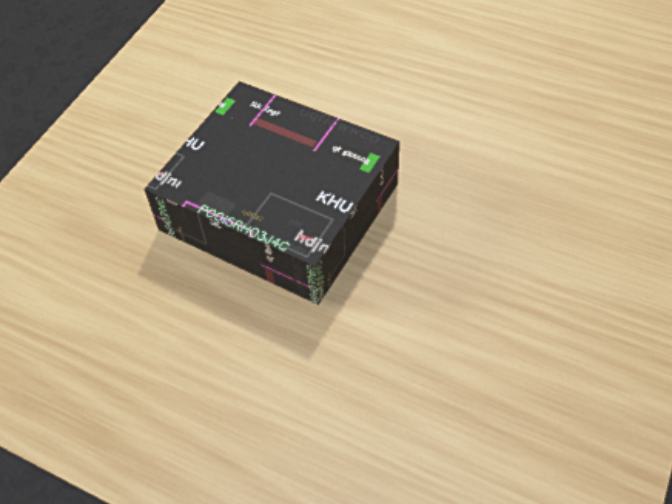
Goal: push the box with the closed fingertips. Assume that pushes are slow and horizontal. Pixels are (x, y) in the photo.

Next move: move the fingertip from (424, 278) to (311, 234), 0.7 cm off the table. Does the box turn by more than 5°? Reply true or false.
true
